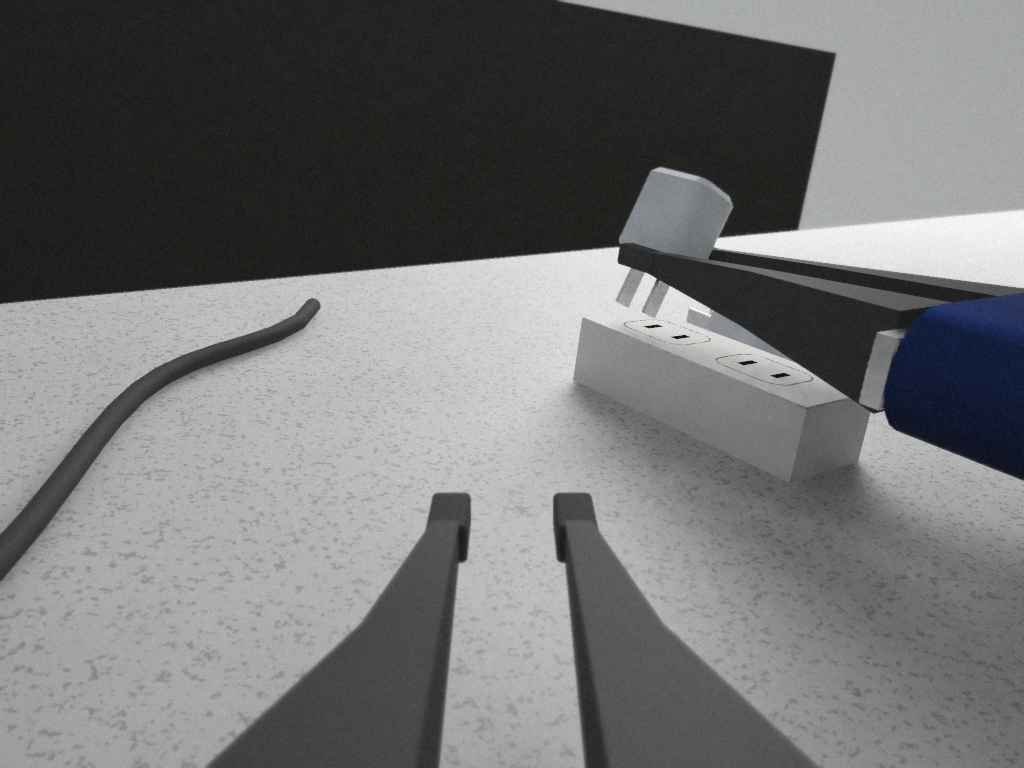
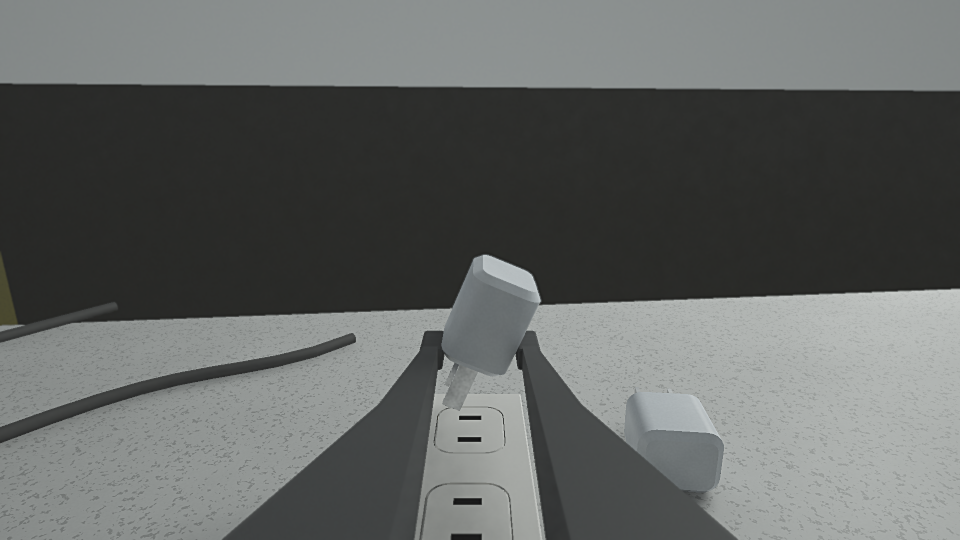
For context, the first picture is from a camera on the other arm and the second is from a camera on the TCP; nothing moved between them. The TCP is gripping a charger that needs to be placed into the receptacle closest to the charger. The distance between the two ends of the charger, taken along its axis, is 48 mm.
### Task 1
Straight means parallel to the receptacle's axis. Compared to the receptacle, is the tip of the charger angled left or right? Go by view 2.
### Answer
Left.
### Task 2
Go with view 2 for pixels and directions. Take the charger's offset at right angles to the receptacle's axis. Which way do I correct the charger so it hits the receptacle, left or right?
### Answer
right
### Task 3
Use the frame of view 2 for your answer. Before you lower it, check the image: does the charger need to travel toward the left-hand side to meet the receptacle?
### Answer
No
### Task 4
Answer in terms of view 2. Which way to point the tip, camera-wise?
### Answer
Toward the camera.
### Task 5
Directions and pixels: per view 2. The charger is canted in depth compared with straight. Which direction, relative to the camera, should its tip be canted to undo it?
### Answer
Toward the camera
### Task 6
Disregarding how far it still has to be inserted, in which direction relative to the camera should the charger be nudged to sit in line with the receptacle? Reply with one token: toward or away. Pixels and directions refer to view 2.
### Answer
toward
